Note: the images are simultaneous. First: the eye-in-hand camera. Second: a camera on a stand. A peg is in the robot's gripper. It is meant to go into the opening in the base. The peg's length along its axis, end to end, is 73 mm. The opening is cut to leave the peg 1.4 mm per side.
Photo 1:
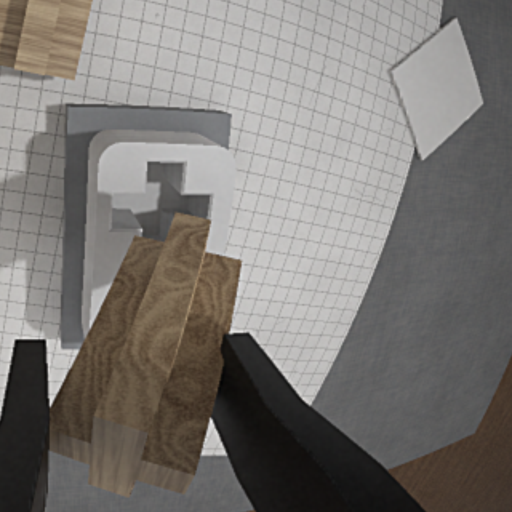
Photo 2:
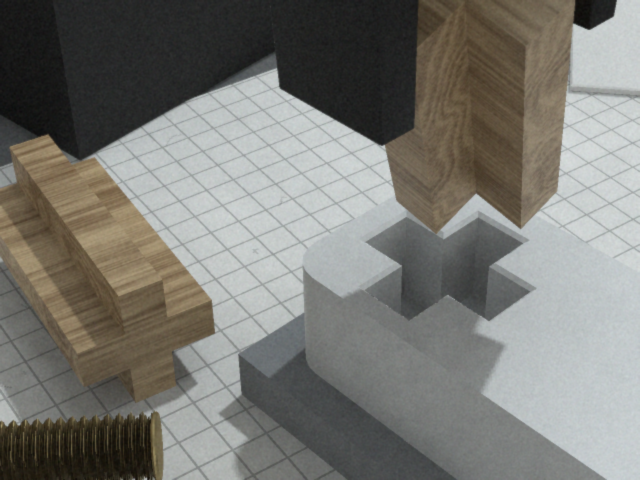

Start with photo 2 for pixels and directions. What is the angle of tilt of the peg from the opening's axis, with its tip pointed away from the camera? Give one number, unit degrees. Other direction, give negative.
30
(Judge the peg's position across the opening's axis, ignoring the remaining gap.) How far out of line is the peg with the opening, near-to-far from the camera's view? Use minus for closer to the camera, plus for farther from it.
-3.4 mm
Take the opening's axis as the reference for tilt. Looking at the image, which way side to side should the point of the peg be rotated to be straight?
Left
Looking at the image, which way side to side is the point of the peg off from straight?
Right
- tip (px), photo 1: (185, 261)
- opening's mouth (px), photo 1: (162, 212)
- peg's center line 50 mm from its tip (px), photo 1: (144, 384)
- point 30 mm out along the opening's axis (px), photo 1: (185, 242)
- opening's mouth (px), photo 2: (445, 262)
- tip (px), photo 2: (474, 158)
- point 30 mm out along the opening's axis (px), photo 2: (452, 153)
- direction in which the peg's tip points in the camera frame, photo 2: [0.14, 0.36, 0.92]
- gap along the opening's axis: 31.3 mm
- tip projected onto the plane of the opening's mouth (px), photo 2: (465, 274)
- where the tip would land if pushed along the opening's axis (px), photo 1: (161, 226)
